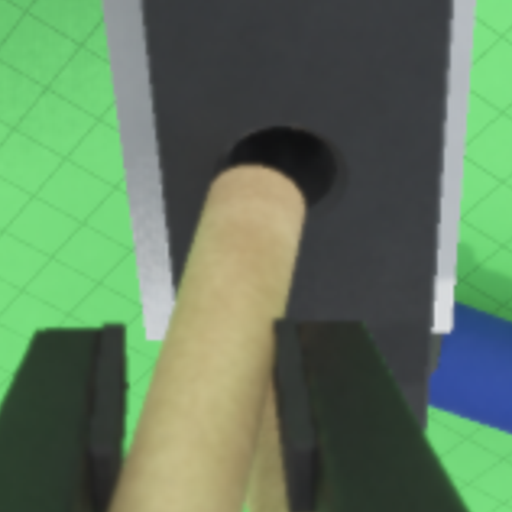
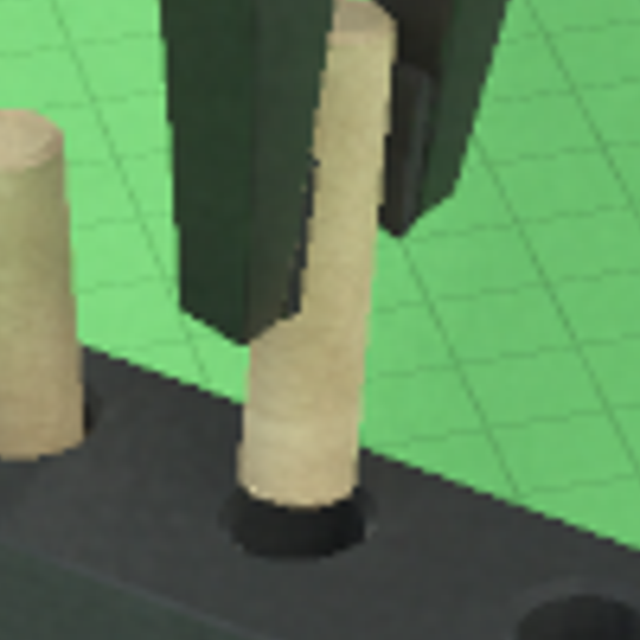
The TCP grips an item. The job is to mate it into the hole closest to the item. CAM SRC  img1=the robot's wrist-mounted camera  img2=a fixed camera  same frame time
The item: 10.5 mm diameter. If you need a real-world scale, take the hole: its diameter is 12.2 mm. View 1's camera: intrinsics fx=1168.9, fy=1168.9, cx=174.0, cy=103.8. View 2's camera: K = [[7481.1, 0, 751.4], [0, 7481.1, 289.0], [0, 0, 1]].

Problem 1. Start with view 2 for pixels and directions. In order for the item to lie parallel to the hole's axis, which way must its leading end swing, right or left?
Right

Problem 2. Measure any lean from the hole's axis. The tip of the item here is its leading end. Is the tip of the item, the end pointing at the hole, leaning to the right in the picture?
No

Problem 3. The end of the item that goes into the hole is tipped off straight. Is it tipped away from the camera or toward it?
toward

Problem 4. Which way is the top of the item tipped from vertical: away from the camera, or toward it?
away

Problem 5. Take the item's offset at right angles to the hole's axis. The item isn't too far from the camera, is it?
Yes, it is.

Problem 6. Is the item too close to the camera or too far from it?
Too far

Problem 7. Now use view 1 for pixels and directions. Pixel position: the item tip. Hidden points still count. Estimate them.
(257, 200)

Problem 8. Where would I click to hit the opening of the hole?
(280, 178)

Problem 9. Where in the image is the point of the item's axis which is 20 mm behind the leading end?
(223, 331)

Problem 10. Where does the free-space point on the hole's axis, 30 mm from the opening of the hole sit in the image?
(292, 392)

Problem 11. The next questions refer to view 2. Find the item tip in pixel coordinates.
(296, 487)

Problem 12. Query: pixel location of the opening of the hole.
(298, 516)

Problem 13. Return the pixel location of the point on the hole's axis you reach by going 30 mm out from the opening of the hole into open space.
(283, 233)

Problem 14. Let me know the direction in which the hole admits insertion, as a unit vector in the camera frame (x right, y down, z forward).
[0.01, 0.85, 0.53]

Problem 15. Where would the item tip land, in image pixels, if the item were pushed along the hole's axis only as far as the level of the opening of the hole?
(296, 495)

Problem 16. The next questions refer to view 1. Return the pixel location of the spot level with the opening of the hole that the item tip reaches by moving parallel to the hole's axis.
(257, 194)

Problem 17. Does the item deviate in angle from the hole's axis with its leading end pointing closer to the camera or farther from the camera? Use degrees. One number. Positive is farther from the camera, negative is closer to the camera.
+1
